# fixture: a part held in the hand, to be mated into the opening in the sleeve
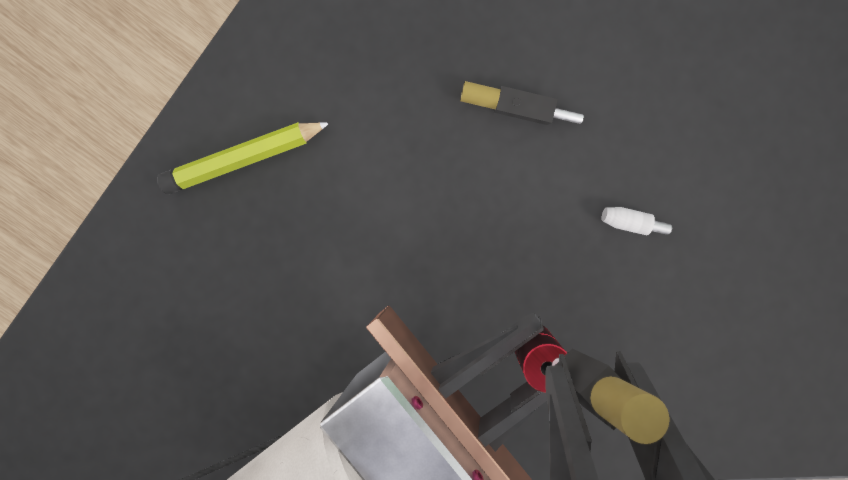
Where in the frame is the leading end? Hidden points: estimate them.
(559, 365)

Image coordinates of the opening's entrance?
(548, 368)

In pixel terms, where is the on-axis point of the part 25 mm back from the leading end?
(586, 382)

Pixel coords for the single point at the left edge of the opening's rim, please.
(540, 368)

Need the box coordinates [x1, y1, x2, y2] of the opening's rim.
[540, 361, 555, 376]

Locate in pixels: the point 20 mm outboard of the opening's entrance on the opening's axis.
(559, 387)

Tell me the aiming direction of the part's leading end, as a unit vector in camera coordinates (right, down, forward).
[-0.03, 0.06, 1.00]

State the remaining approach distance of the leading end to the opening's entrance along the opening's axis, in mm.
14 mm

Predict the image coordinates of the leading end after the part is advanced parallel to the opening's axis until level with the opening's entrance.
(551, 354)

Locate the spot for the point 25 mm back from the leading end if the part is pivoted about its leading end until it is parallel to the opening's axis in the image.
(577, 391)

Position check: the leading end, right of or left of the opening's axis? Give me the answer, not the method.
Right

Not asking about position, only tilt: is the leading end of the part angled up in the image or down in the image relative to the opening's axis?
Down

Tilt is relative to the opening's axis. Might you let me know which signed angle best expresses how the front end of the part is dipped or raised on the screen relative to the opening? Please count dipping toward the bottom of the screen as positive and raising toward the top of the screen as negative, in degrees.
+6°

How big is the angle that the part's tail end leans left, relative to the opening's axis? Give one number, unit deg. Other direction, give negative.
-5

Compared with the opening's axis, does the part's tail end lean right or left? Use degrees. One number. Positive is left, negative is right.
-5

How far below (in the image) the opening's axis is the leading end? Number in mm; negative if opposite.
-5

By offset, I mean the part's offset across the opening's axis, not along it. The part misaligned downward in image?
No

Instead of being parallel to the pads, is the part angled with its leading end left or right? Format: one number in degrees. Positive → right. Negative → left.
-6
